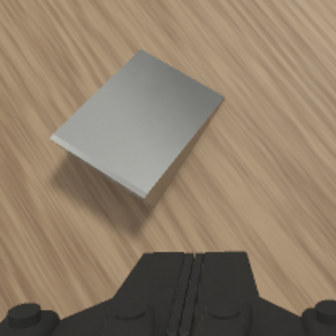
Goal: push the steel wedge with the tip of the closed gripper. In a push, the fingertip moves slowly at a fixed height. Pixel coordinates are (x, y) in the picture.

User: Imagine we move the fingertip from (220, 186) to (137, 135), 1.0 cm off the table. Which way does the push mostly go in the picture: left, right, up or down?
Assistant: left

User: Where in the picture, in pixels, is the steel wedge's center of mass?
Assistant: (134, 134)

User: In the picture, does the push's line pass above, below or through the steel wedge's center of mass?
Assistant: Through it

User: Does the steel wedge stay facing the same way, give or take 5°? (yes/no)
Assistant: yes
